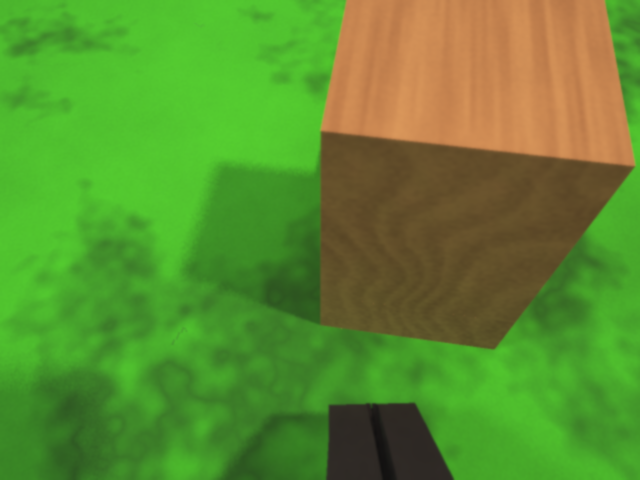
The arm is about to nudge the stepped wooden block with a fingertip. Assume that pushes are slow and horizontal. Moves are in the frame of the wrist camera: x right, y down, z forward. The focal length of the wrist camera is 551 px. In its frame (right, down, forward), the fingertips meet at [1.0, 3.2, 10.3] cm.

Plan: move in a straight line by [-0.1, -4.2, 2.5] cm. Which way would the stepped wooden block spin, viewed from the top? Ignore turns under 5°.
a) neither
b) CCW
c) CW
c

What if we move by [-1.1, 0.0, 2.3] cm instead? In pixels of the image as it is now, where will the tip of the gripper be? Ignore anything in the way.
[314, 380]

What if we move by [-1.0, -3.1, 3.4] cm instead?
[319, 245]

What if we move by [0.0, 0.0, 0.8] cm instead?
[367, 399]
